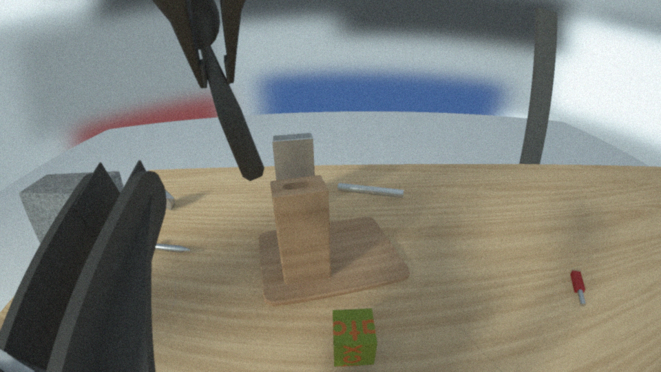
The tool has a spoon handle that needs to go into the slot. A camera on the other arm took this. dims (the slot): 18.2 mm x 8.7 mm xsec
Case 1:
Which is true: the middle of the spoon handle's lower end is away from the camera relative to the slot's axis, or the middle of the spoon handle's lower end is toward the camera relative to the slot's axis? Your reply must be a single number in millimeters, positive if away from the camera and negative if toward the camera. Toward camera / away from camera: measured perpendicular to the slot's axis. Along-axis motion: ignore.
10.6
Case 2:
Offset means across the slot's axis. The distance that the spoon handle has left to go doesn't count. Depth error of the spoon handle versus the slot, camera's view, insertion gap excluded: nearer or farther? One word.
farther
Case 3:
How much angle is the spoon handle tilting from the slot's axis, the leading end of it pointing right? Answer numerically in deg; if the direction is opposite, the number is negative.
16
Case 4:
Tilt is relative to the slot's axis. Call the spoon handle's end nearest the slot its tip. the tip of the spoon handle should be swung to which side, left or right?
left
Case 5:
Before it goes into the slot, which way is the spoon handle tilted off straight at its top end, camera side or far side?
Far side
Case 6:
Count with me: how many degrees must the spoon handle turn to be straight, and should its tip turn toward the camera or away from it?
7 degrees, away from the camera.
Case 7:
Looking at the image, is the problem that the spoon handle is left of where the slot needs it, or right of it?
It's left of it.
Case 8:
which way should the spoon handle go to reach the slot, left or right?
right
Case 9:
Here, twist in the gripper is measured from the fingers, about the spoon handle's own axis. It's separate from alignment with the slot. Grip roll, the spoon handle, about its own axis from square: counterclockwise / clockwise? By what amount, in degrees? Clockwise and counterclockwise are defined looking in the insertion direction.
clockwise, 1°
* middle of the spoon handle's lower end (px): (256, 178)
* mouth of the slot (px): (298, 185)
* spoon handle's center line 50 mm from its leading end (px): (224, 100)
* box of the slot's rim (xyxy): [282, 181, 313, 189]
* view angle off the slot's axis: 65°
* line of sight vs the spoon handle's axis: 75°
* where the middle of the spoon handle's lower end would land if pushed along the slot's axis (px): (256, 182)
